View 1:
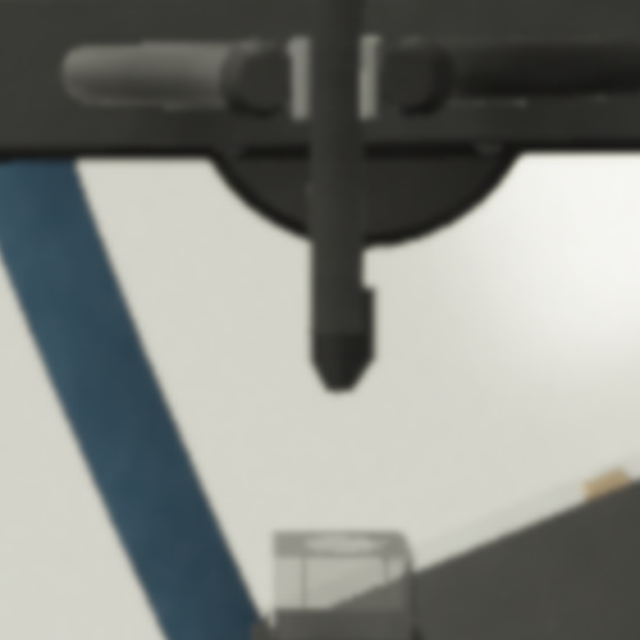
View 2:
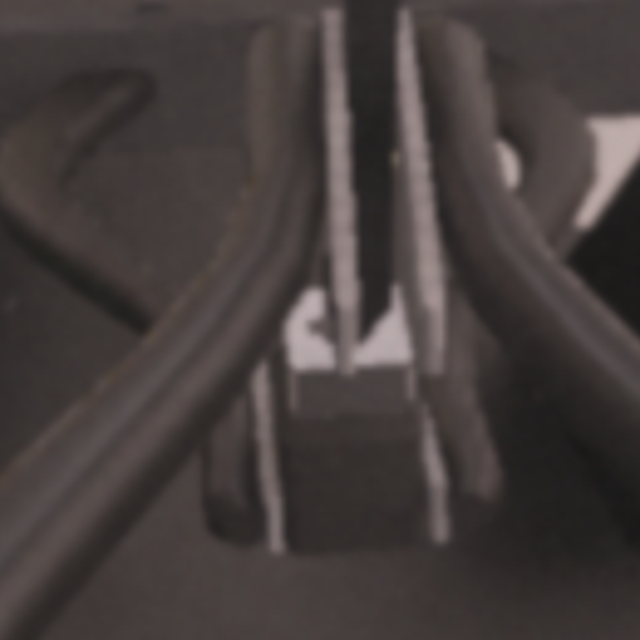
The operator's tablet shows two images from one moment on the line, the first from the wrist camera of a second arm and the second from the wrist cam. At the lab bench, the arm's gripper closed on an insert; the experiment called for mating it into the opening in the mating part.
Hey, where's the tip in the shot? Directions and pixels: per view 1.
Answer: (337, 391)

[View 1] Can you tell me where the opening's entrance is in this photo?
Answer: (340, 543)

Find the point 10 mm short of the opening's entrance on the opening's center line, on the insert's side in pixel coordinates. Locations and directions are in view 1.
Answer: (344, 410)

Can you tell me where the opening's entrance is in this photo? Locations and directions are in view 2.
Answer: (346, 325)

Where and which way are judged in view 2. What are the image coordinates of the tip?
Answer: (360, 330)

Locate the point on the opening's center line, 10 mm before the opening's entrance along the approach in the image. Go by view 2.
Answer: (345, 240)

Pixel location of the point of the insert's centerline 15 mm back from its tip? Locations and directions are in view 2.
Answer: (365, 178)

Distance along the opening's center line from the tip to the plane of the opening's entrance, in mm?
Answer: 10.0 mm

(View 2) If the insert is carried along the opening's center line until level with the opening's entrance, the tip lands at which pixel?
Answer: (360, 417)

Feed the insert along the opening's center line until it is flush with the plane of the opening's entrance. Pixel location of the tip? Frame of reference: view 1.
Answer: (334, 514)

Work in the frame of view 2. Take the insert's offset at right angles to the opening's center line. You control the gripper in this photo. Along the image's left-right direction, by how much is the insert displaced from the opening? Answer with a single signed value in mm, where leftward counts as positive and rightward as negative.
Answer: -1.2 mm

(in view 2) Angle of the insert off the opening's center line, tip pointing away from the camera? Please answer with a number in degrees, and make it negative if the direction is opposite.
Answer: -4

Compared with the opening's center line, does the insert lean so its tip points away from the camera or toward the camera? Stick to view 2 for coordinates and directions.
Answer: toward

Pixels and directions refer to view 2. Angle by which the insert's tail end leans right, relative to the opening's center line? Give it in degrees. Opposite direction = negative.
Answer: +1

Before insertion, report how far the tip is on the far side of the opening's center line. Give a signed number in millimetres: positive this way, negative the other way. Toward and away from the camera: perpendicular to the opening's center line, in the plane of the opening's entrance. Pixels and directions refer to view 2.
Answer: -9.9

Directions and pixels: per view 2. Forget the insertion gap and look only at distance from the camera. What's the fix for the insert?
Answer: Move it away from the camera.
